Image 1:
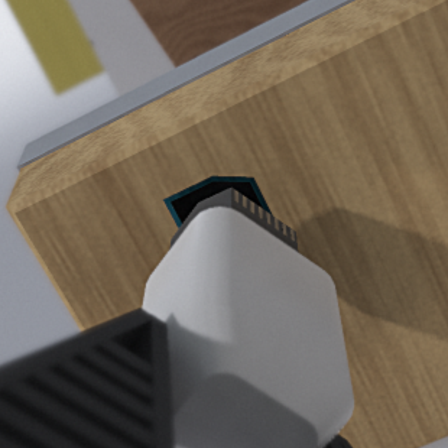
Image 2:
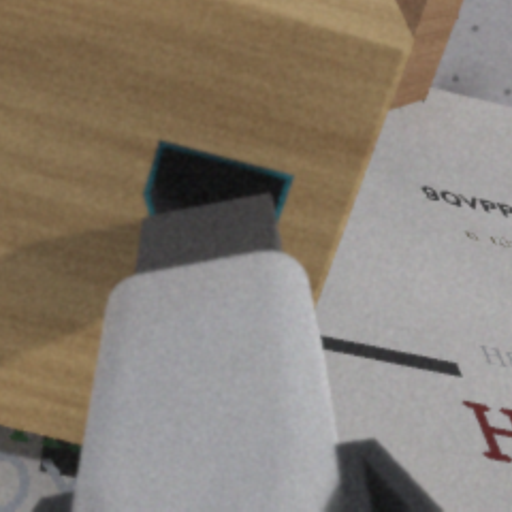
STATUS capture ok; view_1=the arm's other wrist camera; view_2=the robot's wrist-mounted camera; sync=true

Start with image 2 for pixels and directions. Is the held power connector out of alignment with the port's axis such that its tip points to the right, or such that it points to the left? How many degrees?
Left, 1°
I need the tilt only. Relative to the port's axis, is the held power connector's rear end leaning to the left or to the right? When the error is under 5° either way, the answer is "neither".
neither
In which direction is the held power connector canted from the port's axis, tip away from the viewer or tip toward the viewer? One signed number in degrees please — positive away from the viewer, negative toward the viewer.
2
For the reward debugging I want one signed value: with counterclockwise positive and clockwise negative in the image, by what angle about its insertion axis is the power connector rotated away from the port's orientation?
28°
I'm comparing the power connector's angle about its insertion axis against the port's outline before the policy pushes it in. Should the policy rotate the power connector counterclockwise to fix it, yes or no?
No.
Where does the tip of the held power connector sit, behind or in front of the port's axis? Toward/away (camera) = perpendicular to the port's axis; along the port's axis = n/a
Behind
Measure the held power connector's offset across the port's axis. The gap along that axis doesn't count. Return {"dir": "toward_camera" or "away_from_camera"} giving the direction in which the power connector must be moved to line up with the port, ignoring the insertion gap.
{"dir": "toward_camera"}
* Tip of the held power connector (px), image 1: (240, 239)
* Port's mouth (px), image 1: (231, 232)
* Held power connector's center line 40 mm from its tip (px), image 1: (240, 408)
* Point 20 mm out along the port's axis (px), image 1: (235, 298)
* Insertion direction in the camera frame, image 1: [0.00, -0.48, 0.88]
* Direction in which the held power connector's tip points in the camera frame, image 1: [0.03, -0.50, 0.87]
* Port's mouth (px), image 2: (212, 201)
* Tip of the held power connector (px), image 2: (215, 244)
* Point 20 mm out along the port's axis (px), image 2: (210, 317)
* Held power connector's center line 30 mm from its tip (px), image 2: (216, 455)
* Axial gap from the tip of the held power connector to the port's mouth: 5.7 mm
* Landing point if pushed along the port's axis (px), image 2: (216, 214)
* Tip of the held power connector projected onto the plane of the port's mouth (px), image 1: (238, 222)
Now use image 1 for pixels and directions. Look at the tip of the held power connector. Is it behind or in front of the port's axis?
In front
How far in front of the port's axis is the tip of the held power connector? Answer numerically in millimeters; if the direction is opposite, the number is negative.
1.3
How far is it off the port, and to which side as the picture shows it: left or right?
1.1 mm to the right
